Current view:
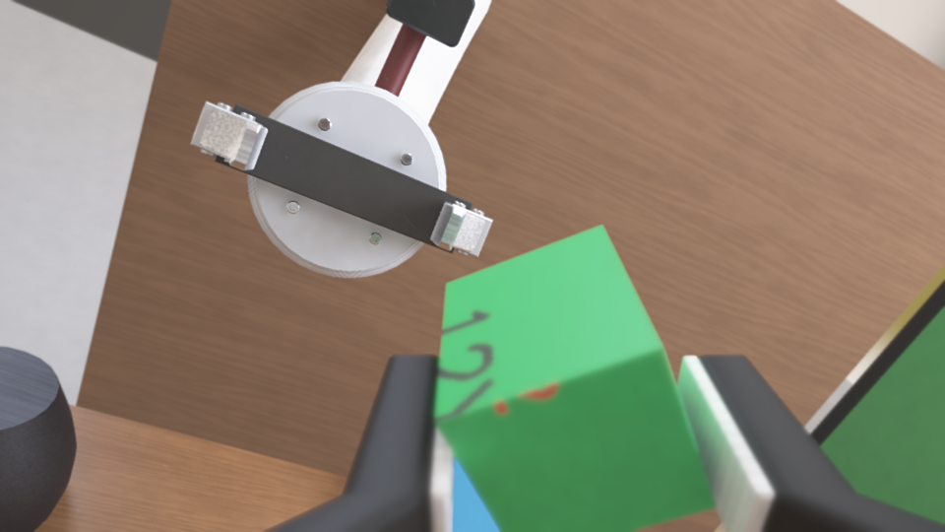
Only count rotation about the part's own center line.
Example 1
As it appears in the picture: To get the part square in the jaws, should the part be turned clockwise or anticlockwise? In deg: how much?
23° clockwise
